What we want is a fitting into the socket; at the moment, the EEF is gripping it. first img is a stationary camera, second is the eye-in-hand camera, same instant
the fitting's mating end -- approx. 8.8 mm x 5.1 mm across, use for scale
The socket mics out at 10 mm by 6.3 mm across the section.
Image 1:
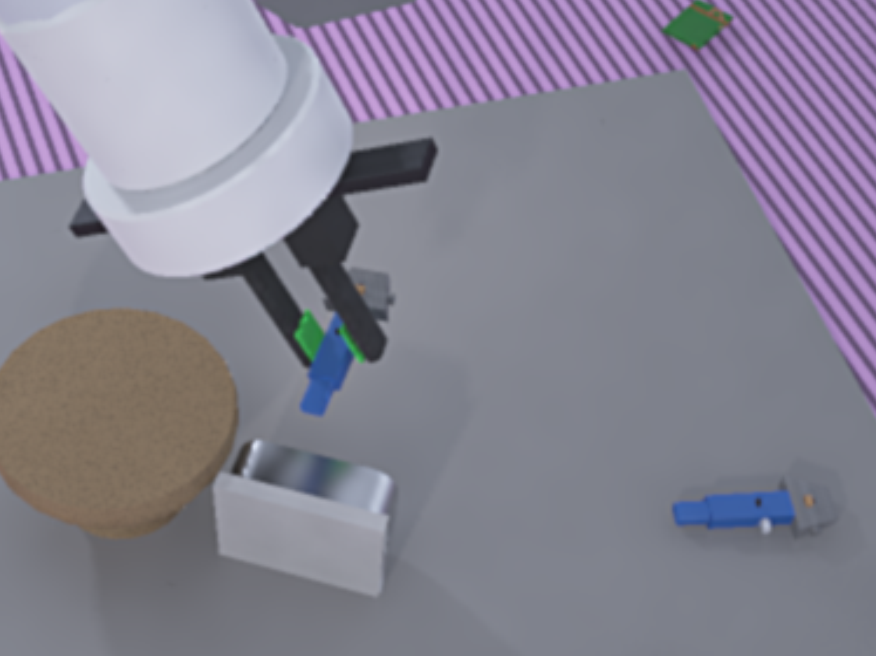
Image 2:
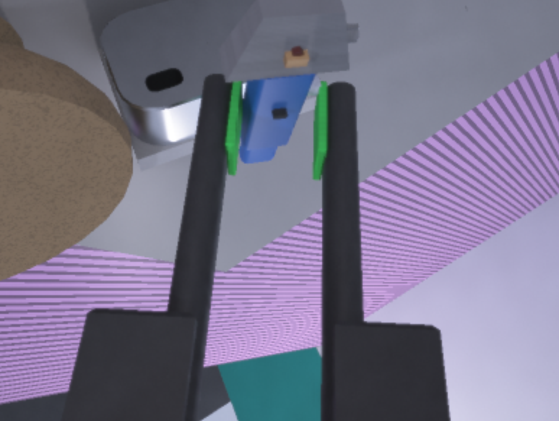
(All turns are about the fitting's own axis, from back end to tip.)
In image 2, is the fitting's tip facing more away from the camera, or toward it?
Away

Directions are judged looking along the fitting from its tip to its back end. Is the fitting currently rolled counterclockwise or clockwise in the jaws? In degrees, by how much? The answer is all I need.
16 deg clockwise
